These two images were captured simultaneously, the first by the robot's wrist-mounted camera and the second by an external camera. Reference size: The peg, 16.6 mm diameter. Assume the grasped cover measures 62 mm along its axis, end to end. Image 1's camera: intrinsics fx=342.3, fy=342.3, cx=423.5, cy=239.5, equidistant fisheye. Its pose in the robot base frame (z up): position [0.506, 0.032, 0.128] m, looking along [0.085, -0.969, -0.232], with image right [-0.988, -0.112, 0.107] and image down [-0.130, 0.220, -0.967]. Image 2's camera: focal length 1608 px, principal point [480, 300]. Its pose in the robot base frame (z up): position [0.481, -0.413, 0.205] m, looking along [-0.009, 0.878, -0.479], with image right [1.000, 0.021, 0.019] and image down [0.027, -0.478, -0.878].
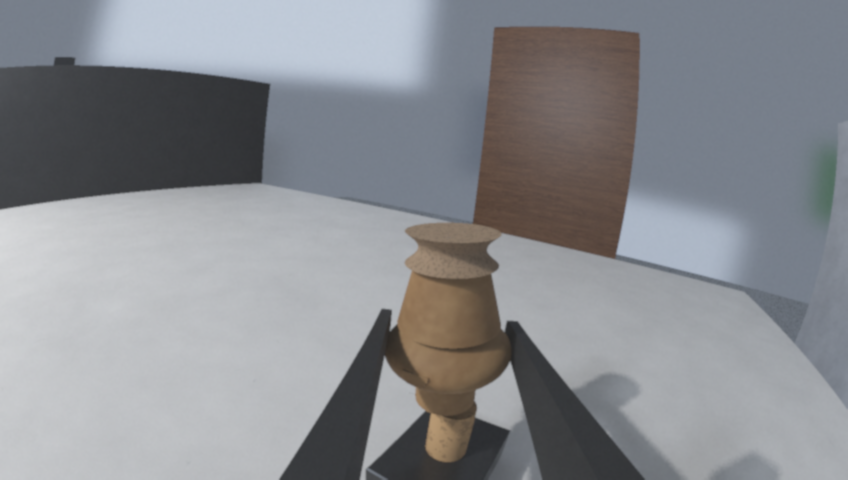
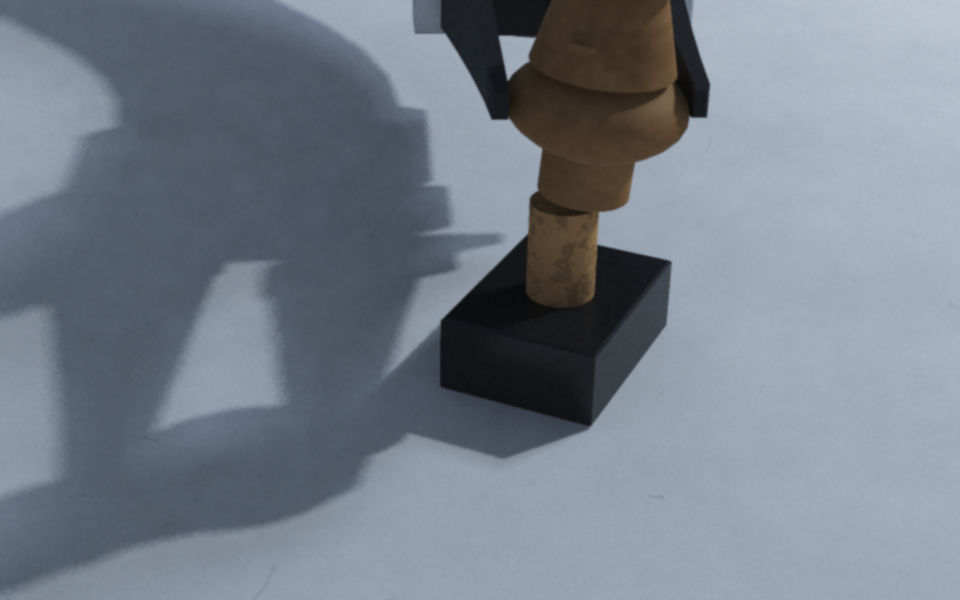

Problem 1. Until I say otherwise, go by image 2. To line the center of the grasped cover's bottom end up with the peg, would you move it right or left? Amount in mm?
4.2 mm left
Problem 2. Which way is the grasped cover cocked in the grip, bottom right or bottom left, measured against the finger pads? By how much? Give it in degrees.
5.2° left
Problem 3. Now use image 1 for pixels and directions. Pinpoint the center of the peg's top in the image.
[455, 405]
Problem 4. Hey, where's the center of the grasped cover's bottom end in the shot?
[445, 396]
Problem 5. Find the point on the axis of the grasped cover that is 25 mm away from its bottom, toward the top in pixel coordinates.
[448, 339]
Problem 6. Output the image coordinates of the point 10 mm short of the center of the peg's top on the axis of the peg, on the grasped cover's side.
[459, 384]
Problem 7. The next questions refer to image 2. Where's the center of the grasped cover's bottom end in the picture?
[583, 192]
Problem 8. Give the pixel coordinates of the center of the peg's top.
[564, 201]
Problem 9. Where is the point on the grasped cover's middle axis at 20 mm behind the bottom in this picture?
[595, 113]
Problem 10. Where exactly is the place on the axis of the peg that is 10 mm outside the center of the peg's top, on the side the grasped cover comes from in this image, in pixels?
[566, 162]
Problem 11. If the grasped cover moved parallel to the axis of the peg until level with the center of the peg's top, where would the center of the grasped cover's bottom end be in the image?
[582, 203]
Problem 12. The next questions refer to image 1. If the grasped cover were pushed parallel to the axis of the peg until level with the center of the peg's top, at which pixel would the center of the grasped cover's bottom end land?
[444, 402]
